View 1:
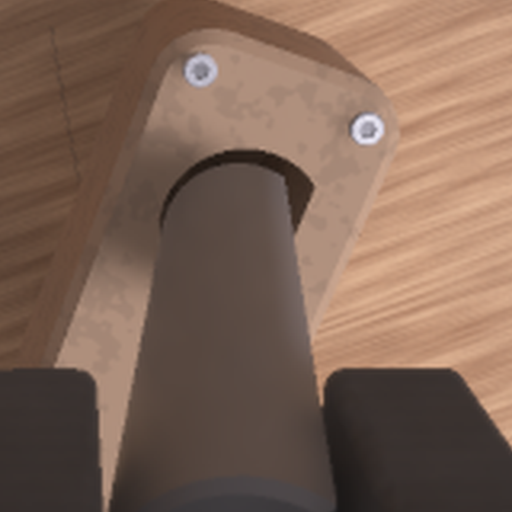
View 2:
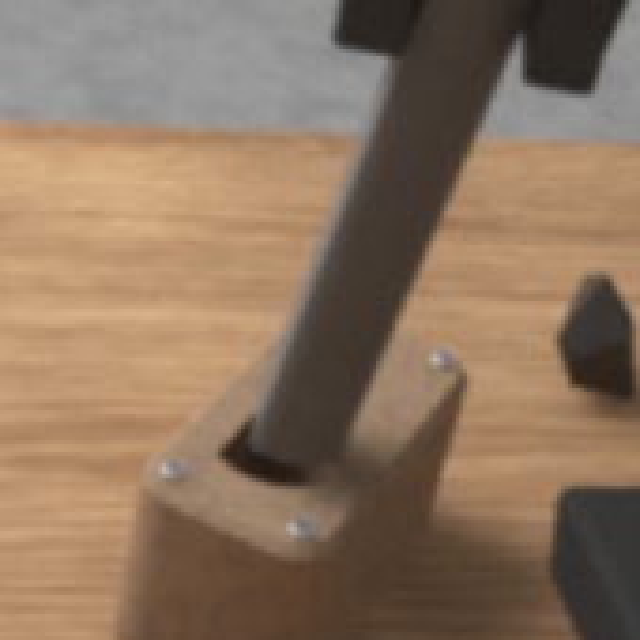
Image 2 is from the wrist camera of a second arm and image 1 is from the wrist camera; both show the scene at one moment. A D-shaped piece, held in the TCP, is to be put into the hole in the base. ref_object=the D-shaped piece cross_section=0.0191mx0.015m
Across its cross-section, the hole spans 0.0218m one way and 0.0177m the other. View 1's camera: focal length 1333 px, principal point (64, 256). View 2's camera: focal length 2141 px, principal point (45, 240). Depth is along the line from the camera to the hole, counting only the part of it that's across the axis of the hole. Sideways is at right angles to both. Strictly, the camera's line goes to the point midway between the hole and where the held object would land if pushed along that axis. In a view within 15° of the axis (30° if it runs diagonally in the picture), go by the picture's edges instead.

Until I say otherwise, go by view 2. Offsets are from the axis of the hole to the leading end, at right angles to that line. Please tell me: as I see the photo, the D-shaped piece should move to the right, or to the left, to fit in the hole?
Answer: To the left

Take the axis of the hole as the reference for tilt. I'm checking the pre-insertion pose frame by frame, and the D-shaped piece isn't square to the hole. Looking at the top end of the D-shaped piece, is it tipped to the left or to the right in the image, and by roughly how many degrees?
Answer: To the right, about 7°

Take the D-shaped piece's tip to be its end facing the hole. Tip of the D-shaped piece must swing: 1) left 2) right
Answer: 2

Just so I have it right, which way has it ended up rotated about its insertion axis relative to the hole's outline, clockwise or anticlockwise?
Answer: Anticlockwise

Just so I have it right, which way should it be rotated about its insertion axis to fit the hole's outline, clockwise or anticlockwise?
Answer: Clockwise

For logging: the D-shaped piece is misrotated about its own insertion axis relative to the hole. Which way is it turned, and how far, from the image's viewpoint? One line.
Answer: counterclockwise 20 degrees

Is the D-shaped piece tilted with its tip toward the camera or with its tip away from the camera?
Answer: It's tilted 2° with its tip away from the camera.
